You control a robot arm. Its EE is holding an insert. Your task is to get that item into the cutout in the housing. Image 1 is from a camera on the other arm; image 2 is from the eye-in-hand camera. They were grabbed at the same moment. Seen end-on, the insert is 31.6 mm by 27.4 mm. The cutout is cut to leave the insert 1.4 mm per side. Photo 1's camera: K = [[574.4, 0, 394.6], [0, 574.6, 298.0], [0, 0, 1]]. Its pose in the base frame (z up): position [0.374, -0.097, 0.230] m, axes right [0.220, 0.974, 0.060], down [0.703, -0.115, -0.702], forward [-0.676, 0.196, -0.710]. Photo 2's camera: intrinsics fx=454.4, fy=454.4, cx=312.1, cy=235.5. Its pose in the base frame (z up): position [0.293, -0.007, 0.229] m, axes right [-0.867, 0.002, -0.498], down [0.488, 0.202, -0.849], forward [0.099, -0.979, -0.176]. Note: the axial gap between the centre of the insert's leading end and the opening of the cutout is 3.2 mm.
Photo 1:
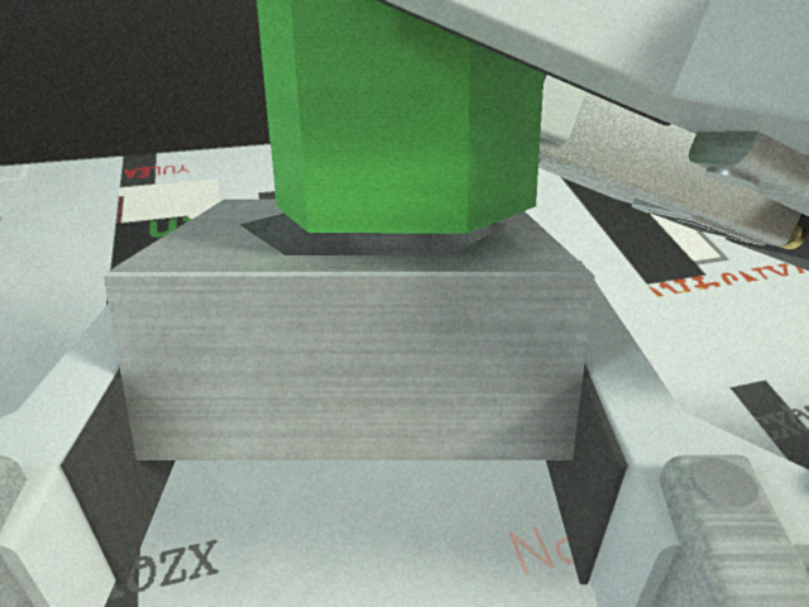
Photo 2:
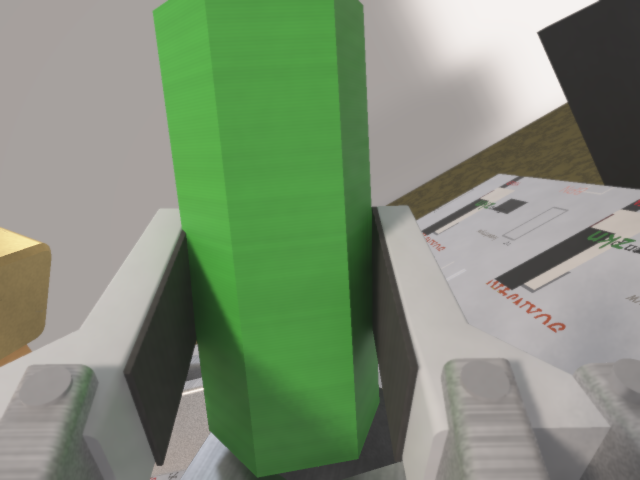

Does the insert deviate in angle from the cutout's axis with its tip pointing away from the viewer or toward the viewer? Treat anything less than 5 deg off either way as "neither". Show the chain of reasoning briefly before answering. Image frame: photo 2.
If it were straight, the insert would be seen about 55° from end-on
It's seen about 56° from end-on
Its rear end leans 56 - 55 = 1° away from the viewer, so its tip points toward the viewer
=> neither
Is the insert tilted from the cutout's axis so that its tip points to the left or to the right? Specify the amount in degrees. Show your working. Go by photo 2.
Tip at (296, 416)
50 mm back along its center line: (272, 137)
If it were straight, that would be at (270, 137)
The difference has a component of 1.7 px to the right
At about 6.35 px/mm, that's 1.7 / 6.35 = 0.3 mm
Its rear end leans asin(0.3 / 50) = 0° that way
=> 0 deg
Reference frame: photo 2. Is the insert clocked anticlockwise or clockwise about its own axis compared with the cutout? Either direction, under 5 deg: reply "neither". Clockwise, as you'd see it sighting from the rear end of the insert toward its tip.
clockwise
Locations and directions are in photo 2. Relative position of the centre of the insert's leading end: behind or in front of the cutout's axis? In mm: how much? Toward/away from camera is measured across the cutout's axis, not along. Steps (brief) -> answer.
Photo 2: tip at (296, 416), cutout at (325, 419)
Photo 1: tip at (402, 206), cutout at (372, 224)
Let g be the gap along the axis, d the offset away from photo 2's camera, and s the offset to the right in photo 2
s ≈ -5.3 mm
In photo 2 it looks 1.0 mm out along the axis: 0.81 g + 0.59 d + 0.02 s = 1.0
In photo 1 it looks 3.6 mm across the axis (right is positive): -0.97 d - 0.23 s = 3.6
Solving: g = 3.2 mm, d = -2.5 mm
=> in front, 2.5 mm
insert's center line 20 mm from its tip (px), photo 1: (398, 24)
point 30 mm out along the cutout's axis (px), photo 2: (314, 270)
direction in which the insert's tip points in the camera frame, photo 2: [0.07, 0.97, 0.22]
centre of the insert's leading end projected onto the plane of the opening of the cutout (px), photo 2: (298, 431)
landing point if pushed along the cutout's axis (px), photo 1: (402, 232)
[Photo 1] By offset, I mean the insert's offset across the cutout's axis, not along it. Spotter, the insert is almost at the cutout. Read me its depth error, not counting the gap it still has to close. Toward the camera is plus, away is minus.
+4.5 mm
